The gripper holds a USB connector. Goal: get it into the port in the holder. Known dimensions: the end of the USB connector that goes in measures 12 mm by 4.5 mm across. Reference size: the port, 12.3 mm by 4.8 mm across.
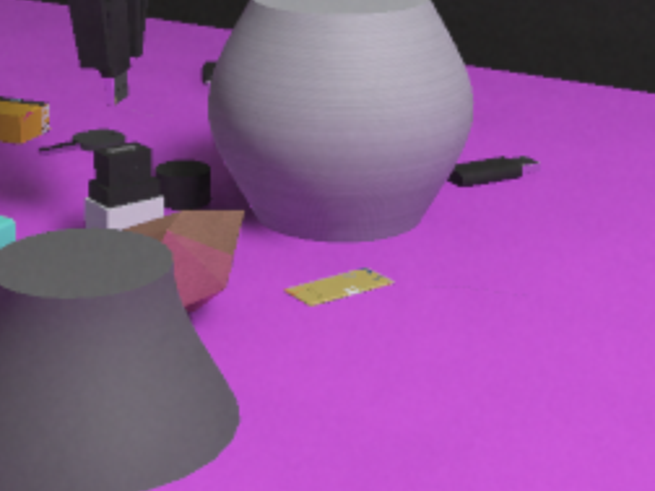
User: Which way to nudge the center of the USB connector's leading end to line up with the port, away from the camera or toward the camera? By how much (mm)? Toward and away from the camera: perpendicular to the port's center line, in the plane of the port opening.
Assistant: Hard to tell from this view: somewhere between 11.0 mm toward and 4.0 mm away. A closer look or another angle would help.
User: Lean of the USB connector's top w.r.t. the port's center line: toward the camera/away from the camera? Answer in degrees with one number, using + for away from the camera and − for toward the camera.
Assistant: -4
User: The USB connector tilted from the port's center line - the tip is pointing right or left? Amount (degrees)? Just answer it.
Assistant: Right, 2 degrees
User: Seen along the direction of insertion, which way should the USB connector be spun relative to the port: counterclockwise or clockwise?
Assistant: It should be spun clockwise.
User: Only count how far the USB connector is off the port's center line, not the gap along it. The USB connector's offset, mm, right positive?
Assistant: -1.8 mm
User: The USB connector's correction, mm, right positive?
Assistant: 1.8 mm
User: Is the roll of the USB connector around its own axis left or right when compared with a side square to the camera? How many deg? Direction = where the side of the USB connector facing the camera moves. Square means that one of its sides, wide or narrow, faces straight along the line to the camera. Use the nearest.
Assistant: Unclear from this view: probably between 45 degrees left and 4 degrees left. I'd look again from closer, or from another side.
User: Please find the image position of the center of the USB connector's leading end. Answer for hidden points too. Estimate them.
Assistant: x=117, y=100
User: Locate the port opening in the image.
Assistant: x=122, y=149
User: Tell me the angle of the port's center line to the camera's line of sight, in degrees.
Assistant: 73 degrees
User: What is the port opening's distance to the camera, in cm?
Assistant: 57.2 cm
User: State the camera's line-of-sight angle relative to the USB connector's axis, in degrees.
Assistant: 71 degrees
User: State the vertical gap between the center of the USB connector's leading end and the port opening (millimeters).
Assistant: 19.7 mm
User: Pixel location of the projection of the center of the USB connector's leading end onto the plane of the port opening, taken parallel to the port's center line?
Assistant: x=118, y=147
